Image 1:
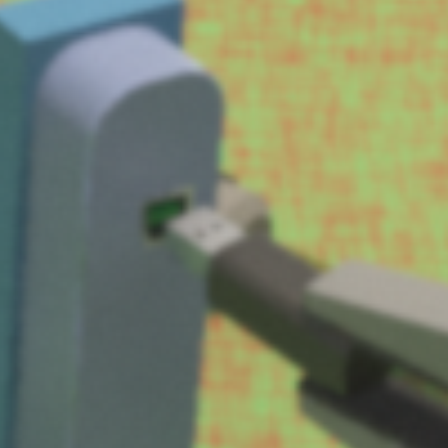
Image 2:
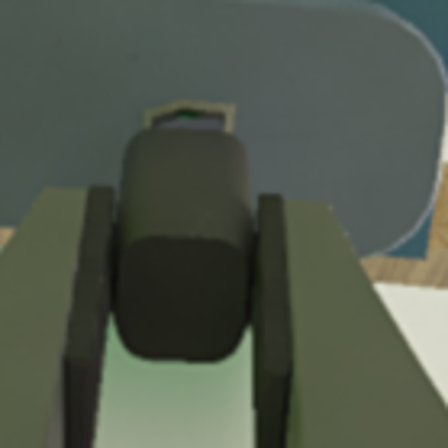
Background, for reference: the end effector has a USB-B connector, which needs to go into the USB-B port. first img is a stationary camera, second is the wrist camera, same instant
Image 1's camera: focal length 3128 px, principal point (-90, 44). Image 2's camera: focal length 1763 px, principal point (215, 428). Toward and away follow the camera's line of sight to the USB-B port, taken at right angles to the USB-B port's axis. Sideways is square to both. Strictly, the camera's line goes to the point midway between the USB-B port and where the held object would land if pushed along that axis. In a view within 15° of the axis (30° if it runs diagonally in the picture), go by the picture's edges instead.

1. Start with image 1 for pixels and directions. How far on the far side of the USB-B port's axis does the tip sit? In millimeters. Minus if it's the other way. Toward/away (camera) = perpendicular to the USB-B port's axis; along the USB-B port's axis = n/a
0.0
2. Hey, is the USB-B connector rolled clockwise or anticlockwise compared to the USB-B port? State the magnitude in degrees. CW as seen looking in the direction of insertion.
anticlockwise, 3°
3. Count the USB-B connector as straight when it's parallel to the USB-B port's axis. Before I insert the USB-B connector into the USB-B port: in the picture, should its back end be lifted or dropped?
Dropped
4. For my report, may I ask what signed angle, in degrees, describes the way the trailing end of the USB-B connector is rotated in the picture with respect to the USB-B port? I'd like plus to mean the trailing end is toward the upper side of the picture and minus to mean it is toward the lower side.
+4°
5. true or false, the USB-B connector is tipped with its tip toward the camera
true
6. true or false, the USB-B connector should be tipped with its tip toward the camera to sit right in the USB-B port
false
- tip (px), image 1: (184, 233)
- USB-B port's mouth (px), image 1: (166, 218)
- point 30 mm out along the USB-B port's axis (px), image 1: (277, 310)
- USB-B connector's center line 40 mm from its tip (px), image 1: (358, 353)
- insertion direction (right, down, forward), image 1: [-0.51, -0.43, 0.75]
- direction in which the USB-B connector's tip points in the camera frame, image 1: [-0.59, -0.41, 0.70]
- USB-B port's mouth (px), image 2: (185, 148)
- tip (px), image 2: (185, 157)
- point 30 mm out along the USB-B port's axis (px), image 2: (187, 204)
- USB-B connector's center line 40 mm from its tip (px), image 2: (182, 289)
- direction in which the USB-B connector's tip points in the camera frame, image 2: [-0.01, -0.40, 0.91]
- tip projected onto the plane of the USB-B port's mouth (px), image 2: (185, 148)
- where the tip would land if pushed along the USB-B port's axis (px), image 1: (166, 218)
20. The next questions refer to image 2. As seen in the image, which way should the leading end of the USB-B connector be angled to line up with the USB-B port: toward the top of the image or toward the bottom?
bottom
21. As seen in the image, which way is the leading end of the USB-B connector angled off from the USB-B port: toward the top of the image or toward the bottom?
top
